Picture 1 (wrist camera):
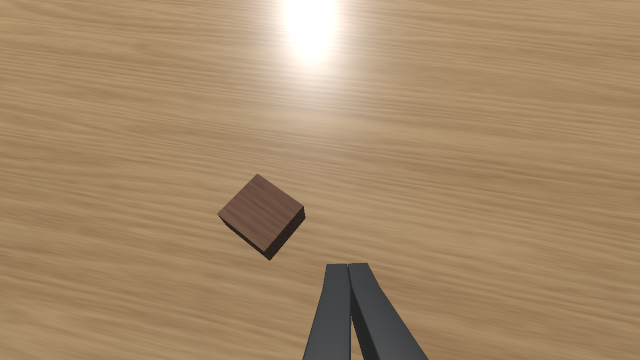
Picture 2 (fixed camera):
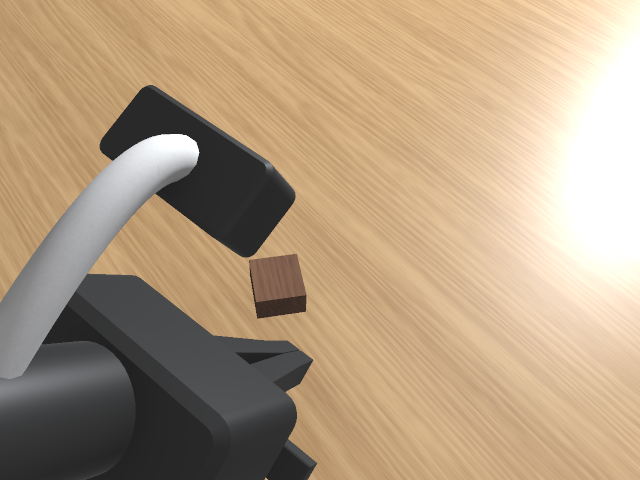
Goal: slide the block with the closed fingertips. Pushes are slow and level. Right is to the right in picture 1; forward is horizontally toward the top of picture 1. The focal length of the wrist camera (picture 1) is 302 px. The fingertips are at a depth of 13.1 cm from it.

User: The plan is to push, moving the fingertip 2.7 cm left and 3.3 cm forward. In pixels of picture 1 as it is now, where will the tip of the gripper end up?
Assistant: (289, 209)

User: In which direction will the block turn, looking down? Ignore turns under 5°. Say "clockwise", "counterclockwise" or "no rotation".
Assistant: counterclockwise

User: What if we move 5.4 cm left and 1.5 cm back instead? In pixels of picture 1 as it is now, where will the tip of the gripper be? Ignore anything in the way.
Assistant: (217, 316)
